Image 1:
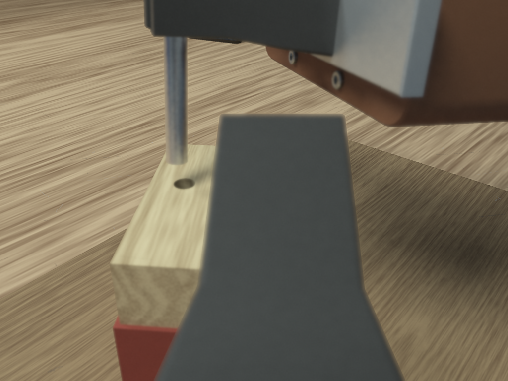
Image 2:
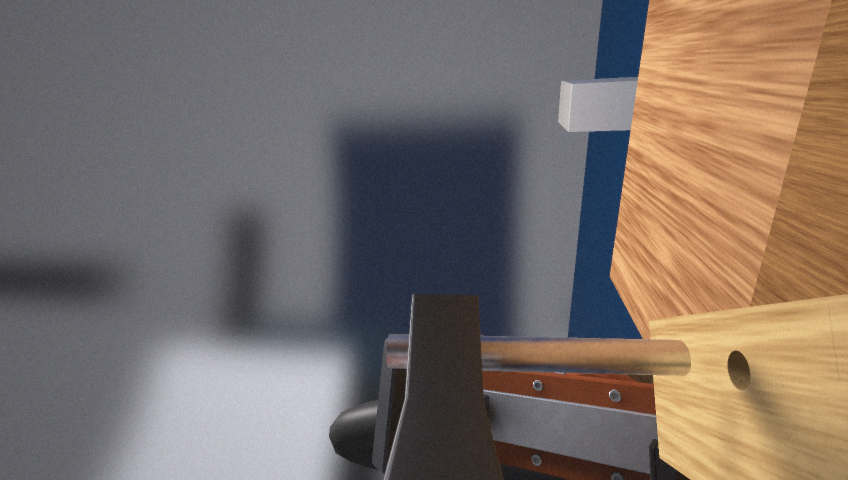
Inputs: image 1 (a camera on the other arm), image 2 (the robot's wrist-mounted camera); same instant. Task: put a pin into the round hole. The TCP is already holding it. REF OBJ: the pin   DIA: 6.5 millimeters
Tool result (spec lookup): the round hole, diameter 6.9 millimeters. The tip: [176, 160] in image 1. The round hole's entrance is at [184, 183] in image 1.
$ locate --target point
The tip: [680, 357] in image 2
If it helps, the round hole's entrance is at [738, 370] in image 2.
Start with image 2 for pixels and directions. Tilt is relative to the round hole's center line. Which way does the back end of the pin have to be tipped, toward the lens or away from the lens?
Away from the lens

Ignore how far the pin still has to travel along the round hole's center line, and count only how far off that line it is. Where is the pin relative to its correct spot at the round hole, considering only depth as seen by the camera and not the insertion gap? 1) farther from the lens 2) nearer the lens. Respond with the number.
1

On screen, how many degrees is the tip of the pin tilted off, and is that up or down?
2°, up
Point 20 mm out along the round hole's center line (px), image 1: [180, 125]
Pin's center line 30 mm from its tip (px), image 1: [175, 61]
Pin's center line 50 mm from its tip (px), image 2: [415, 351]
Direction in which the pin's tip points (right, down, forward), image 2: [1.00, 0.01, -0.05]
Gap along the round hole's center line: 9 mm
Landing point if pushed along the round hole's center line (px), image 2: [732, 360]
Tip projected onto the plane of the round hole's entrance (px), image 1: [178, 185]

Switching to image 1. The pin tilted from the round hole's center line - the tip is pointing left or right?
Left

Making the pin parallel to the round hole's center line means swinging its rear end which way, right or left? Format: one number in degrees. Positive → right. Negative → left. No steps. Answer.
-3

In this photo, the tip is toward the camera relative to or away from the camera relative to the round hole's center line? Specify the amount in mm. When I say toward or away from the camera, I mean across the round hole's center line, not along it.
Toward, 1 mm
